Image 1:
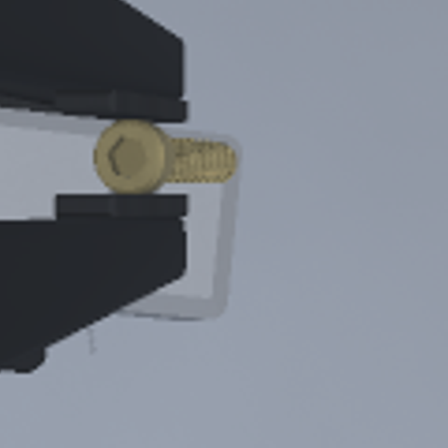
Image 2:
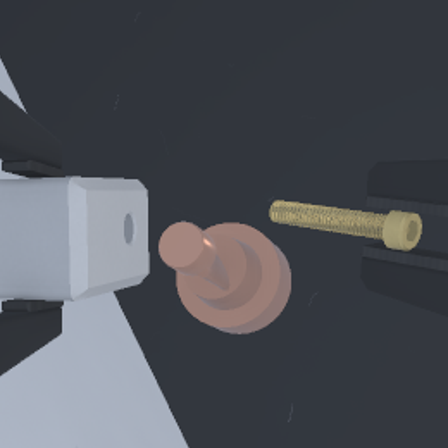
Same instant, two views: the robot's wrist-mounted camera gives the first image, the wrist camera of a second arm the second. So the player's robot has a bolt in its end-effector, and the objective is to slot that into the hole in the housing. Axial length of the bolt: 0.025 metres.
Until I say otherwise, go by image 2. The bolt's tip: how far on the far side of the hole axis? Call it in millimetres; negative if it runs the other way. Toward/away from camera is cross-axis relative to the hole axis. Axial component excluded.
4.7
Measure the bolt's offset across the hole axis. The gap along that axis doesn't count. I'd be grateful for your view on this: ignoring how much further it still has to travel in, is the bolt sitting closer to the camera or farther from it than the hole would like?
farther
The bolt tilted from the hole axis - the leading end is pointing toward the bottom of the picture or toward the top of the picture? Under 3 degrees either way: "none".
Up
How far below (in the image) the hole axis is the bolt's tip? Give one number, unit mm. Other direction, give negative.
-2.9
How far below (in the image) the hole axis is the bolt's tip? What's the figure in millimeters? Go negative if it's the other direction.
-2.9
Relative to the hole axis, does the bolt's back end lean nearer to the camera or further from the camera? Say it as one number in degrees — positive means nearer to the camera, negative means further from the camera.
26
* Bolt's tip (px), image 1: (218, 162)
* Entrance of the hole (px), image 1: (133, 207)
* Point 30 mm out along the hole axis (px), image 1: (172, 181)
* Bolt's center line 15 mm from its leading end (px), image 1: (168, 159)
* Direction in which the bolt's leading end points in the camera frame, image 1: [0.32, -0.03, 0.95]
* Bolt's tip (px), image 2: (276, 211)
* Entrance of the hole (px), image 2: (130, 229)
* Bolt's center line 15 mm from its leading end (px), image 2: (351, 222)
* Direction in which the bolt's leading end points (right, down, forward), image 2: [-0.61, -0.16, 0.78]
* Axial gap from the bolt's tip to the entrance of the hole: 25.6 mm
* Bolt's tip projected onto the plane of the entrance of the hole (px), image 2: (139, 213)
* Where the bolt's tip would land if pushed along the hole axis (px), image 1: (179, 186)
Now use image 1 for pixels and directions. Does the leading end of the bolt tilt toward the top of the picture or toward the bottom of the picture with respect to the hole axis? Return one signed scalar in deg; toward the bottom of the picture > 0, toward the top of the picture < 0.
-5
